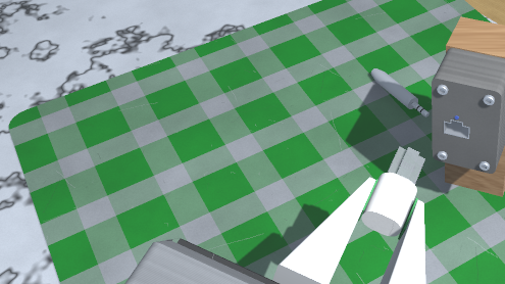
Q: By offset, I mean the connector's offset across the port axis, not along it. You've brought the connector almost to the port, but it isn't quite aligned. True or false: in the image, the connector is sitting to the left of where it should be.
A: True

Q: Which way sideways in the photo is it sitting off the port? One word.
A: left

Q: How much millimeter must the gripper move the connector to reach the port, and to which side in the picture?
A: 13.5 mm to the right

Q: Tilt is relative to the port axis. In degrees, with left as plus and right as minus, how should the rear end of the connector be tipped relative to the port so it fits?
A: +2°

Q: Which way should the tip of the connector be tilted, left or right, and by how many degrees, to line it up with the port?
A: Right, 2 degrees

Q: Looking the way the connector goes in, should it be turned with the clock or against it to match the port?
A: Against it

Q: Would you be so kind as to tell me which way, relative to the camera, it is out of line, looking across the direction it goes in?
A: Toward the camera

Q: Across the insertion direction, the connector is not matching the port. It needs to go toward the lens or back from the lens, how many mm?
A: Back from the lens, 26.9 mm.

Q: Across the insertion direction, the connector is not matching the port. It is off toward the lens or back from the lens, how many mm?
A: Toward the lens, 26.9 mm.
